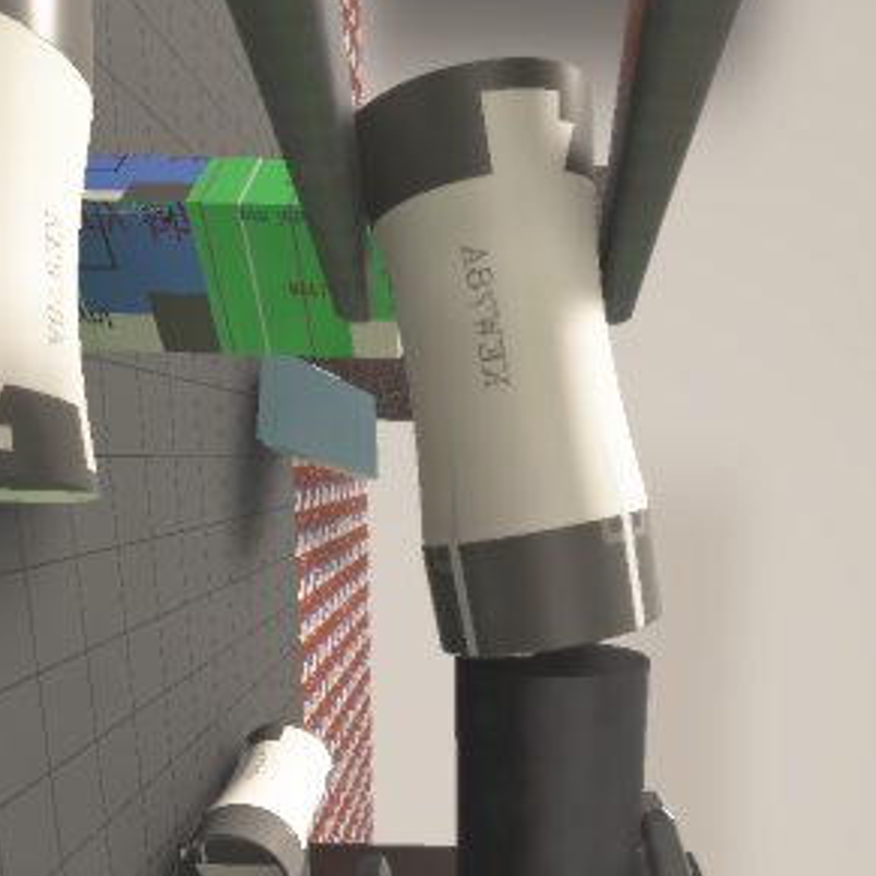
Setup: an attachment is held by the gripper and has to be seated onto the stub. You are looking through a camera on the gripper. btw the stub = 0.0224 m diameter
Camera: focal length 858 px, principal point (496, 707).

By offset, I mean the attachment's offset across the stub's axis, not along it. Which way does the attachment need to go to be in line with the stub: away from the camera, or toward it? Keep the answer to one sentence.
It needs to go toward the camera.
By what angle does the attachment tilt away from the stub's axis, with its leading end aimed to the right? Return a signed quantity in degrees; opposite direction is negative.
10
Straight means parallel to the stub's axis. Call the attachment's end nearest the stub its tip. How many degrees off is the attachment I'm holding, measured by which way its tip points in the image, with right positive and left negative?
10°
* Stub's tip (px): (551, 656)
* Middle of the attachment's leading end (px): (550, 629)
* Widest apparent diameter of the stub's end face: 194 px
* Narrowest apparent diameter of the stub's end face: 37 px
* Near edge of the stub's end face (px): (551, 677)
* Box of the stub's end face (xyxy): [455, 640, 649, 677]
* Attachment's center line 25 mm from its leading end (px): (515, 412)
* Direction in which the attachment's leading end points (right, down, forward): [0.18, 0.95, 0.25]
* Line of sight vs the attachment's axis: 80 degrees
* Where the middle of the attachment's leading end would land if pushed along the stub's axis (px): (550, 650)
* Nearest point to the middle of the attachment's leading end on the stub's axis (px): (552, 635)
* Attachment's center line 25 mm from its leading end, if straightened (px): (555, 409)
